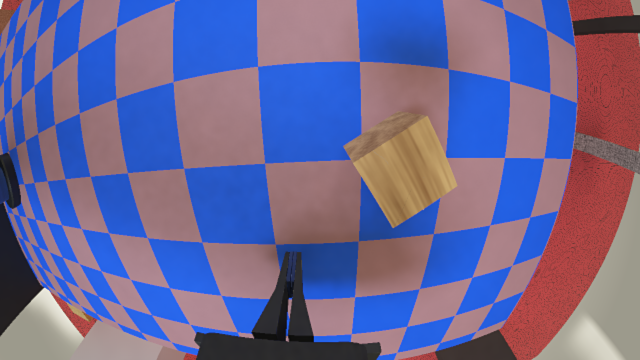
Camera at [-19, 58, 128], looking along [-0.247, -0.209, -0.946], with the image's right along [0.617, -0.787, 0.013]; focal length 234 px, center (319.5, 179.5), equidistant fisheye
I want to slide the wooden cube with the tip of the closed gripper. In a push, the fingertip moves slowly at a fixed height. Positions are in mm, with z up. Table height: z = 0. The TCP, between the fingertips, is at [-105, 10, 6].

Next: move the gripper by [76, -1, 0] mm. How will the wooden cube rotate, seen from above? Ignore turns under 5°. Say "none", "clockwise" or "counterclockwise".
none

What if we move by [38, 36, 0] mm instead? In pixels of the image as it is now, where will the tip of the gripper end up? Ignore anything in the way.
[281, 186]
